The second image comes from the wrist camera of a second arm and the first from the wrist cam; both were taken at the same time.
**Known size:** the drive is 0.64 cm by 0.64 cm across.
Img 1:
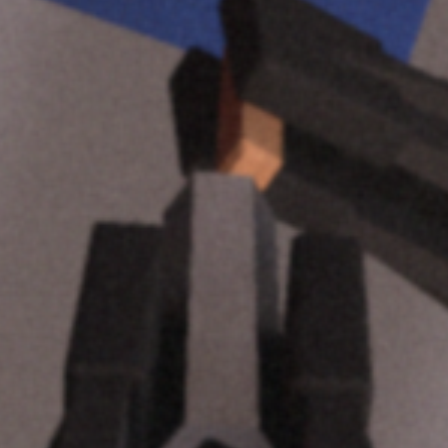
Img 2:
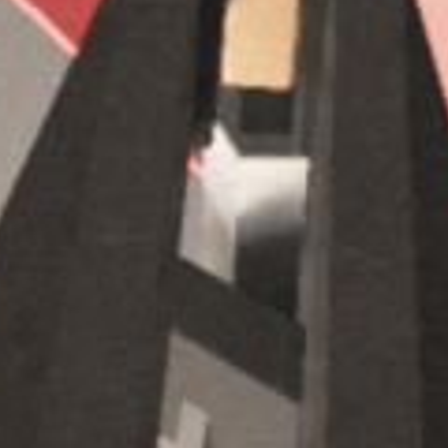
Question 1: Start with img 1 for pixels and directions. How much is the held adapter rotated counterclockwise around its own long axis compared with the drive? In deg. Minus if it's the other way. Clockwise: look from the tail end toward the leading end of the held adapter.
-2.8

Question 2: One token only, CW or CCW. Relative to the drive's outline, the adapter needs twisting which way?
CCW

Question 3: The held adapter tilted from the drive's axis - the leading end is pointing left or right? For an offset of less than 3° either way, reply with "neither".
neither

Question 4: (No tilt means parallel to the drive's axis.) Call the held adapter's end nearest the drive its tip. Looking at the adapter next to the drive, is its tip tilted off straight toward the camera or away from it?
Its tip is tilted off toward the camera.

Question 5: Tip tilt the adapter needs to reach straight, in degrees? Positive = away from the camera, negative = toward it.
+2.4°

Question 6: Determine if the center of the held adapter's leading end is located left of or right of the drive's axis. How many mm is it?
Left, 3.4 mm

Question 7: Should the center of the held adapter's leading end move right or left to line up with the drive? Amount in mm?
Right, 3.4 mm
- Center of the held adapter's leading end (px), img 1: (219, 213)
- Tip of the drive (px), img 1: (248, 172)
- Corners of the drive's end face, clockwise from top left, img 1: (242, 147), (277, 167), (255, 197), (220, 178)
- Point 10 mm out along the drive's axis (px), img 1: (248, 214)
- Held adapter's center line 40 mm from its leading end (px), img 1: (217, 440)
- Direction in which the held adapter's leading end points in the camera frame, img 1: [-0.01, -0.59, 0.81]
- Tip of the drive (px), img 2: (258, 66)
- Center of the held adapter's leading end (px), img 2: (272, 107)
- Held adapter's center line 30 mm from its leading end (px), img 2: (264, 282)
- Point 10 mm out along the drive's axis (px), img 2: (253, 129)
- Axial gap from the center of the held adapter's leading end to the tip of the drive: 10.2 mm
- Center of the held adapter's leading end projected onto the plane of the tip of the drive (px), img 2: (278, 42)
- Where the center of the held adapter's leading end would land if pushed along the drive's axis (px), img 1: (221, 171)
